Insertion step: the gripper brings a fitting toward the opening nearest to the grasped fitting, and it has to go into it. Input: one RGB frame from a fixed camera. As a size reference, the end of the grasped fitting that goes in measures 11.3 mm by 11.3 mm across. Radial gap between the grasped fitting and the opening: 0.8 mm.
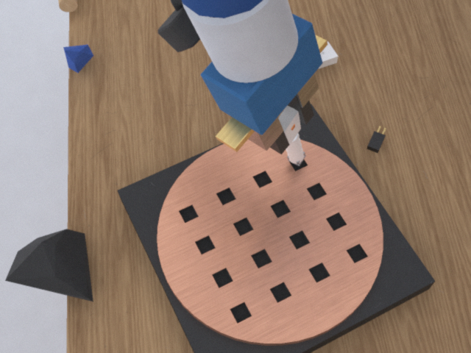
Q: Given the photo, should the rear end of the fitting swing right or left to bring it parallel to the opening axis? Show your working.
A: Lower end at (297, 158)
50 mm back along its center line: (289, 133)
If it were straight, that would be at (301, 127)
The difference has a component of 10.5 px left
At about 1.24 px/mm, that's 10.5 / 1.24 = 8.5 mm
Its rear end leans asin(8.5 / 50) = 10° that way, so its lower end points right
Final answer: right

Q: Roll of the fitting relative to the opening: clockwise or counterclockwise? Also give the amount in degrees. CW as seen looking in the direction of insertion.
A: counterclockwise, 28 deg

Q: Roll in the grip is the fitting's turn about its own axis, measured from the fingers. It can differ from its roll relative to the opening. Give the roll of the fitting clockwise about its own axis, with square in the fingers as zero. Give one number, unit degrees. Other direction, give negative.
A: -6

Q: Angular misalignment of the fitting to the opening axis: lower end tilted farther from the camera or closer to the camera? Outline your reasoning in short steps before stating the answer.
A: Lower end at (297, 158)
50 mm back along its center line: (289, 133)
If it were straight, that would be at (301, 127)
The difference has a component of 6.2 px closer to the camera
At about 1.04 px/mm, that's 6.2 / 1.04 = 6.0 mm
Its rear end leans asin(6.0 / 50) = 7° that way, so its lower end points farther from the camera
Final answer: farther

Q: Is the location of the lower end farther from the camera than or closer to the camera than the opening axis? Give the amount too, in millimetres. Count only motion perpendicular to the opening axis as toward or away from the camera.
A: farther, 0.9 mm

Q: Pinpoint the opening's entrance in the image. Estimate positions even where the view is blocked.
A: (298, 162)

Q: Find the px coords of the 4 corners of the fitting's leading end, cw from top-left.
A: (295, 151), (305, 156), (299, 166), (288, 161)

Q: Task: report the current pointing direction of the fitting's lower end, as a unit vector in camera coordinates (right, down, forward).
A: [0.21, 0.38, 0.90]

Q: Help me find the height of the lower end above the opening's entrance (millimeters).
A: 5.4 mm

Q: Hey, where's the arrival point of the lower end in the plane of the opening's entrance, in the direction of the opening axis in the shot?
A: (296, 161)

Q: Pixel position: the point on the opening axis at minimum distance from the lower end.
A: (298, 159)
